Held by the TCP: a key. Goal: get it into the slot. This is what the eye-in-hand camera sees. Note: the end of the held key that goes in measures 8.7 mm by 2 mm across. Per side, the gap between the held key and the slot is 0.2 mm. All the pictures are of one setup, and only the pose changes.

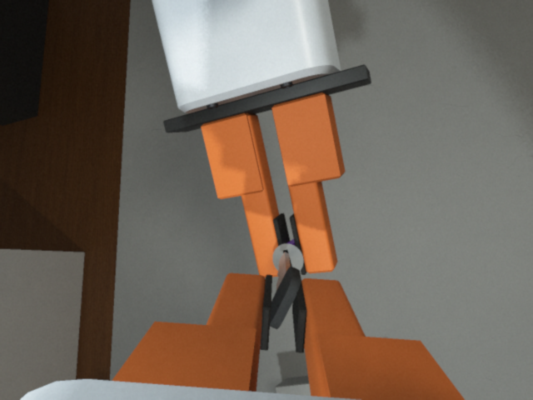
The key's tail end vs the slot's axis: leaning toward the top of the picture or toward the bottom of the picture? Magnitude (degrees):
Down, 1°

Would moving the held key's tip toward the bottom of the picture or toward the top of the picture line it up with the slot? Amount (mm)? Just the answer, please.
Down, 1.4 mm

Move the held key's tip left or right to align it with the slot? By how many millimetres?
Right, 0.5 mm

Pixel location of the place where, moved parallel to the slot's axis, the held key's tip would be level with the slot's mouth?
(286, 256)

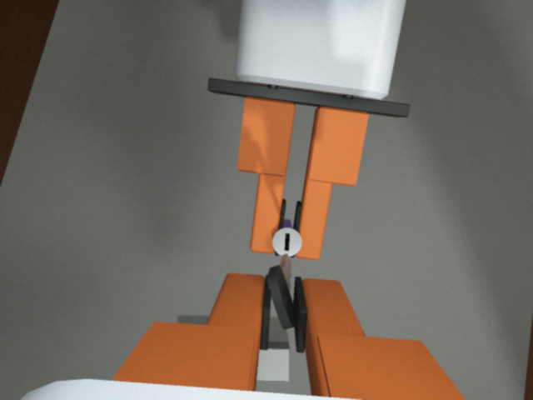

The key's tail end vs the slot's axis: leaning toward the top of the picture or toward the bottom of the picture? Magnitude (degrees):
0°

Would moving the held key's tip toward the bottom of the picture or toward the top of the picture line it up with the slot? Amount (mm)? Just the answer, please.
Up, 2.8 mm

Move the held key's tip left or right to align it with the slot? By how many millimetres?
Right, 0.1 mm

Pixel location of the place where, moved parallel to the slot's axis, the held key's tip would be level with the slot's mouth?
(286, 247)

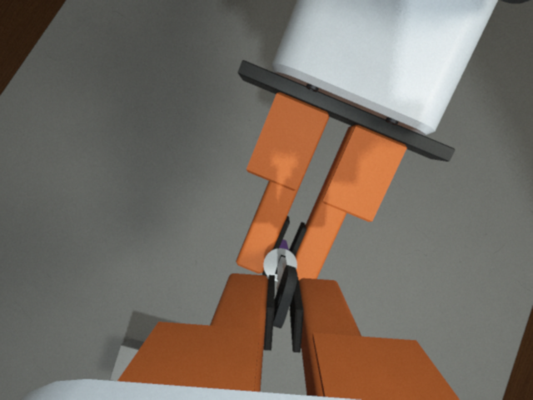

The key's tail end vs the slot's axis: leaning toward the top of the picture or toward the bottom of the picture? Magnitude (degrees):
0°

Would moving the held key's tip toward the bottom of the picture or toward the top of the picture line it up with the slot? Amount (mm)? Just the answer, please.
0.0 mm

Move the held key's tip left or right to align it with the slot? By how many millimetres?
0.0 mm

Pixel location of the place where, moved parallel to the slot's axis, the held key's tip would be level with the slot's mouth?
(280, 265)

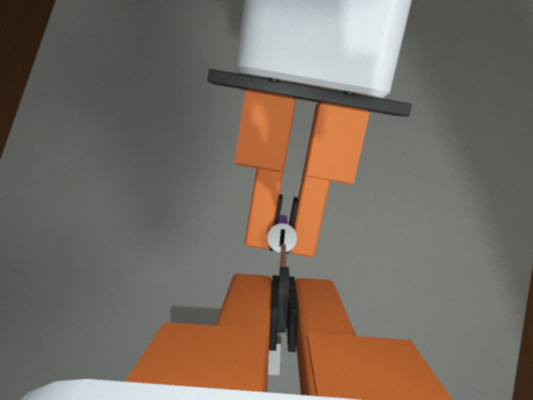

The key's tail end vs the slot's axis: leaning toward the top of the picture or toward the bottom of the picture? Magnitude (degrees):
Down, 6°

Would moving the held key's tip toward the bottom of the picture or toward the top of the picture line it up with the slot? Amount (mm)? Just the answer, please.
0.0 mm

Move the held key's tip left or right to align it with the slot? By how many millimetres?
Right, 0.1 mm

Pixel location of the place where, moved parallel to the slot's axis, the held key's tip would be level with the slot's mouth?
(282, 238)
